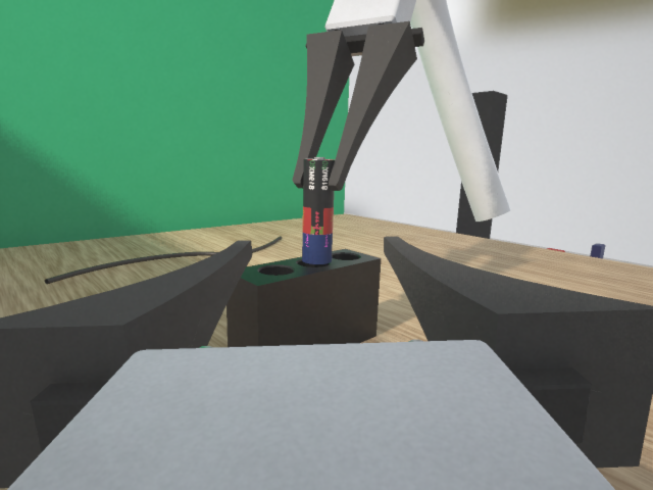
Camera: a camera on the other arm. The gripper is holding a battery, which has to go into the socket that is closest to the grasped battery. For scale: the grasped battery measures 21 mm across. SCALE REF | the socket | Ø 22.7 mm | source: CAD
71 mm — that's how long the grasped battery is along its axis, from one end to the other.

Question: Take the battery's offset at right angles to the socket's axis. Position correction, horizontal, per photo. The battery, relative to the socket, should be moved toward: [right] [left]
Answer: Left
